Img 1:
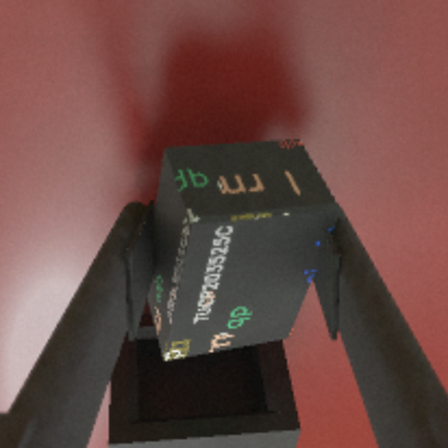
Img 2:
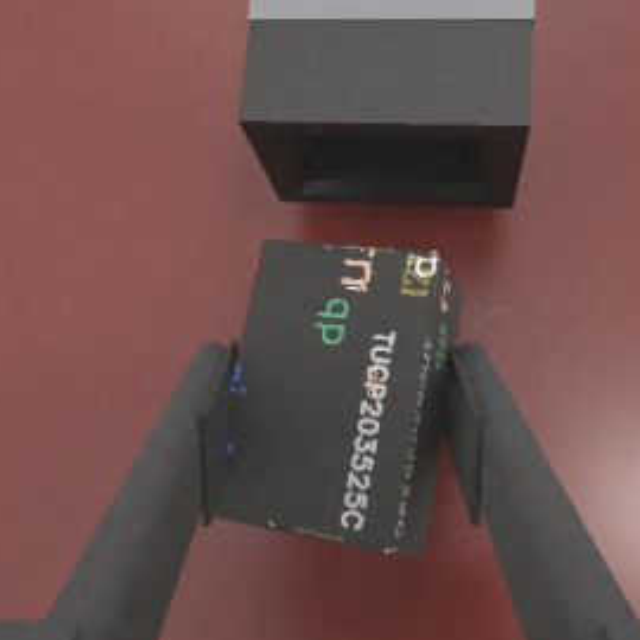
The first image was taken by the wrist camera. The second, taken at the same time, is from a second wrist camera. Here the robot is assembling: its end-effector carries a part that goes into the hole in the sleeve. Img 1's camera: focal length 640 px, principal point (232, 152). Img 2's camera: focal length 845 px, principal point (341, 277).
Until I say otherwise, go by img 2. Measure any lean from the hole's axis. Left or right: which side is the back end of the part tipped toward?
Left

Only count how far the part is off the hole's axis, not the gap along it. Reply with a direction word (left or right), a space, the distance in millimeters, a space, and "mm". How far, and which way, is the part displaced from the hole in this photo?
left 2 mm

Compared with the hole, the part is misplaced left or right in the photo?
Left

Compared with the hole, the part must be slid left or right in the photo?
Right

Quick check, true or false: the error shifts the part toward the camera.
False
